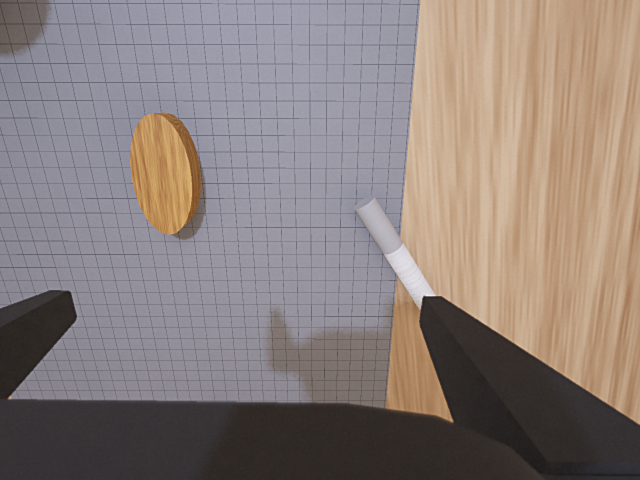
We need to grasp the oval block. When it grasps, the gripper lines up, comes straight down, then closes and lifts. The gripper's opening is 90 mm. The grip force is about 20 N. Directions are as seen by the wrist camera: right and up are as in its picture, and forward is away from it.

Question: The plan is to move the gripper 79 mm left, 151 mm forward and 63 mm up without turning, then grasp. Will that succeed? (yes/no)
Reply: yes

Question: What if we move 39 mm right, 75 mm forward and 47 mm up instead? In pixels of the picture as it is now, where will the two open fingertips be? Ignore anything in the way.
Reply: [267, 175] and [460, 178]

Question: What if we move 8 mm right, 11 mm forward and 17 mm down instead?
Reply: [127, 355] and [437, 359]

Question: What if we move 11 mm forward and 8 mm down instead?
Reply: [100, 323] and [409, 328]
